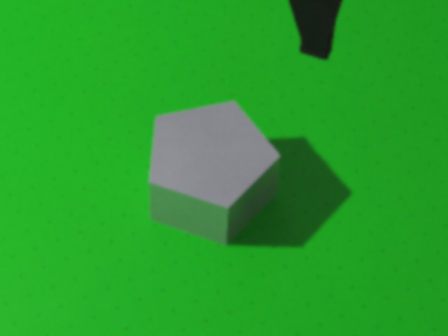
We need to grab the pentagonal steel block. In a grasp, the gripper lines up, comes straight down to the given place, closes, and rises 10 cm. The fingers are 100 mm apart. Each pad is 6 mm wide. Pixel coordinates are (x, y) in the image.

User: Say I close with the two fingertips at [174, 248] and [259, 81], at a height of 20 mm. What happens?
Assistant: It's held firmly, and lifts cleanly.
